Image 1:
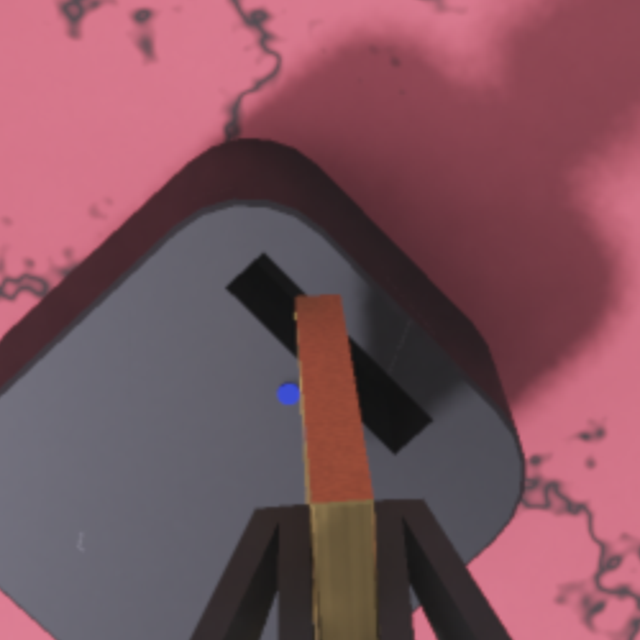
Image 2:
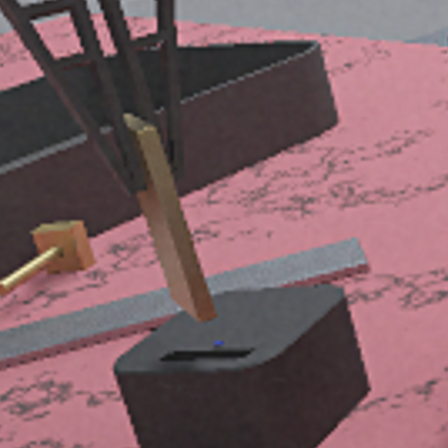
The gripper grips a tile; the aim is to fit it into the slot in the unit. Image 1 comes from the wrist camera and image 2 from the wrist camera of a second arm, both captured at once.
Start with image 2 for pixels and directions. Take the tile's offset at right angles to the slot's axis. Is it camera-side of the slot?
No.

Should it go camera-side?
Yes.

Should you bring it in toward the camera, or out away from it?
In toward the camera
